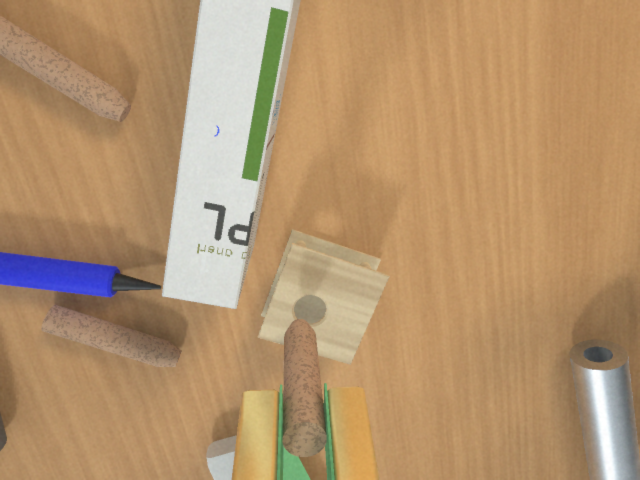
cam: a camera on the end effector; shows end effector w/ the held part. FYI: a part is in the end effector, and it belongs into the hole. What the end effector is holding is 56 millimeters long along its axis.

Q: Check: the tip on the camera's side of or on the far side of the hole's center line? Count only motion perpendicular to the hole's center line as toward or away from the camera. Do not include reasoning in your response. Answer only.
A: Far side
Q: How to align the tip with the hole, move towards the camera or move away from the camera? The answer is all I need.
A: Towards
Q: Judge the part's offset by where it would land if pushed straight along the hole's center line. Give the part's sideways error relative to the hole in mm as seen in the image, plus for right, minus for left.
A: -4 mm
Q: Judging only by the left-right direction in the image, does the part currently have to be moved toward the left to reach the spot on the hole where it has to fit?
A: No
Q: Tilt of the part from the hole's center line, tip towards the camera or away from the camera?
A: Towards
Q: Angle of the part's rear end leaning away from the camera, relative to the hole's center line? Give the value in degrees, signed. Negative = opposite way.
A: +3
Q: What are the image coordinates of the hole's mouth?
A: (310, 310)
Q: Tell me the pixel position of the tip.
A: (299, 327)
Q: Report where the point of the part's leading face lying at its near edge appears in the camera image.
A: (299, 318)
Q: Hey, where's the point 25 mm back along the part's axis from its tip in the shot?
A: (301, 367)
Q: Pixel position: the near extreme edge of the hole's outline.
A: (309, 296)
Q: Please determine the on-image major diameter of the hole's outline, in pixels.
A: 33
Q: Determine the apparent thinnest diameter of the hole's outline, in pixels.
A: 29
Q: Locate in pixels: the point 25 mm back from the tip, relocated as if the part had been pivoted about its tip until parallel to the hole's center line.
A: (300, 364)
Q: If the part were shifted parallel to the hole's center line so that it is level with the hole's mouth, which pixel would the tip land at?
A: (299, 316)
